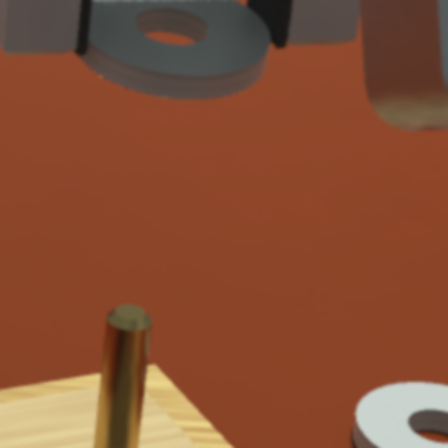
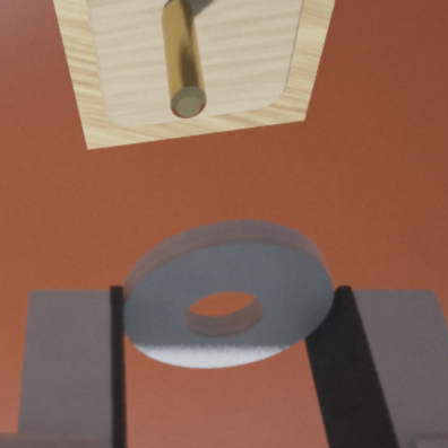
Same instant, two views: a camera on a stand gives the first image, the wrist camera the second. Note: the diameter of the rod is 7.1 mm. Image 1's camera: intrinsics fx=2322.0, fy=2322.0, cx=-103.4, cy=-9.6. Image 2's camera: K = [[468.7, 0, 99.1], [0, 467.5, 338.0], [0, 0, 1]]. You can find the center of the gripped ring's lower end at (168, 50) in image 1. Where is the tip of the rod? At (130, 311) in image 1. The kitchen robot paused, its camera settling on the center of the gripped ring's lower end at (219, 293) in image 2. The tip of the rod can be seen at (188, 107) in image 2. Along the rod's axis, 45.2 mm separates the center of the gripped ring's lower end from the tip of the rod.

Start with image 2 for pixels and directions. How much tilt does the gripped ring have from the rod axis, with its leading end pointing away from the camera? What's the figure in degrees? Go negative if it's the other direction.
+7
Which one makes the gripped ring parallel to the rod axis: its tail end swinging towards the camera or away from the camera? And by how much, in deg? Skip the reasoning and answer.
away, 7°
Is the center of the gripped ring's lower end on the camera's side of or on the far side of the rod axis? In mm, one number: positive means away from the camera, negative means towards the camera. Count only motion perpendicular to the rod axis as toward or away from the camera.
-3.4
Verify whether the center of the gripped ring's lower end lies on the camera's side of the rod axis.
yes
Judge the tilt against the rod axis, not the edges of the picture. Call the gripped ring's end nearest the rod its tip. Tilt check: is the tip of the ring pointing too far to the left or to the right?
left
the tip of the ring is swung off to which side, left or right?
left
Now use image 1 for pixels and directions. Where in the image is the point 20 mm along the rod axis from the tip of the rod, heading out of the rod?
(143, 195)
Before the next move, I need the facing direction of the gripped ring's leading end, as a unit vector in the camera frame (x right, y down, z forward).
[-0.09, 0.88, 0.47]
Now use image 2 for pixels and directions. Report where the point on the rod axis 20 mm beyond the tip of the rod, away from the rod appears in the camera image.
(198, 182)
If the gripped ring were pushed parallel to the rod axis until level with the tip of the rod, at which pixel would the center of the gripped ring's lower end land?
(191, 90)
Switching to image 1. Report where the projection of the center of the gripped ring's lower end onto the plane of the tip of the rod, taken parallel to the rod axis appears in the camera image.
(138, 323)
